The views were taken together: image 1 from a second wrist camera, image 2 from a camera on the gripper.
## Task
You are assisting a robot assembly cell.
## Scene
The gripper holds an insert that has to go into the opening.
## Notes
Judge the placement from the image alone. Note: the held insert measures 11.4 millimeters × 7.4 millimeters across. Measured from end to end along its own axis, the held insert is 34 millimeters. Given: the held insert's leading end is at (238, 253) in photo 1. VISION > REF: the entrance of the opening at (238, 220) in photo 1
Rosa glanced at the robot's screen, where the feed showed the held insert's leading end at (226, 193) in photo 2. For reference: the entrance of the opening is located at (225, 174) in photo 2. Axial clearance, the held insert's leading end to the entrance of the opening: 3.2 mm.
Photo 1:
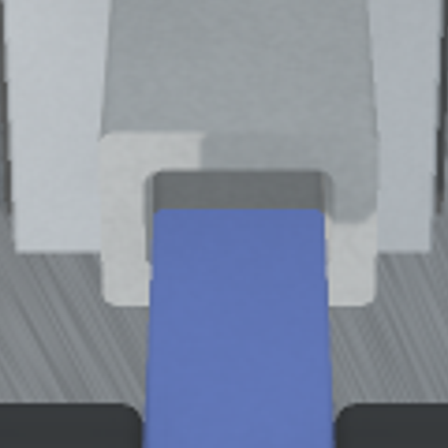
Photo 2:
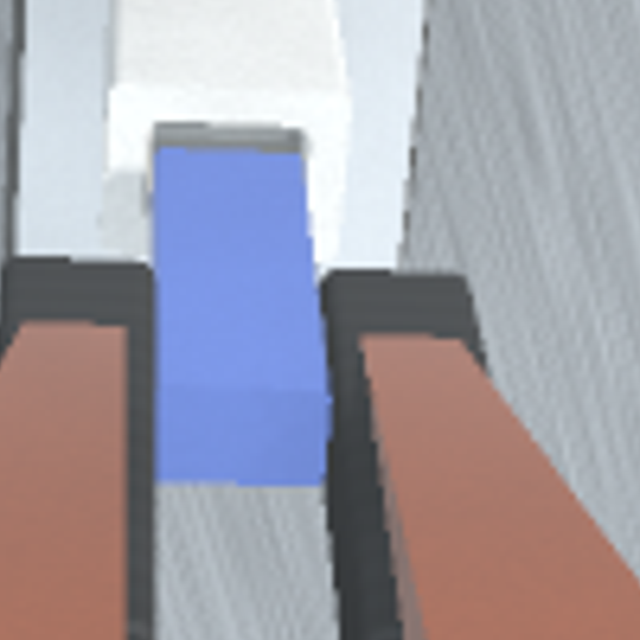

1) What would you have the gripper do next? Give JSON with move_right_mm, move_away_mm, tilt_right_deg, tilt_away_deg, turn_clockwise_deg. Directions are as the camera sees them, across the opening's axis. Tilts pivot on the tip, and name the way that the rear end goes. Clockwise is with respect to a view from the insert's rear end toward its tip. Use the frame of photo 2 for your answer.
{"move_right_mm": 0.0, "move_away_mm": 0.0, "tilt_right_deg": 0, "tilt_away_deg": 0, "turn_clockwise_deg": 0}
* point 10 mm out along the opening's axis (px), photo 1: (238, 323)
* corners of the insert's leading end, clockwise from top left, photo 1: (152, 209), (324, 209), (323, 296), (154, 296)
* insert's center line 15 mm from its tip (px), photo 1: (238, 417)
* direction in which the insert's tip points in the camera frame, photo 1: [0.00, -0.43, 0.91]
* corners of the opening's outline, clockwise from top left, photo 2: (152, 127), (303, 133), (296, 221), (147, 215)
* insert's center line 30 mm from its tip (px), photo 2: (239, 404)
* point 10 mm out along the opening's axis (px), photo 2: (228, 237)
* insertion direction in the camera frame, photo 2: [-0.06, -0.36, 0.93]
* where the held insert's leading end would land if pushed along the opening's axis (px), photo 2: (225, 174)
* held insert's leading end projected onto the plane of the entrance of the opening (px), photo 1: (238, 221)
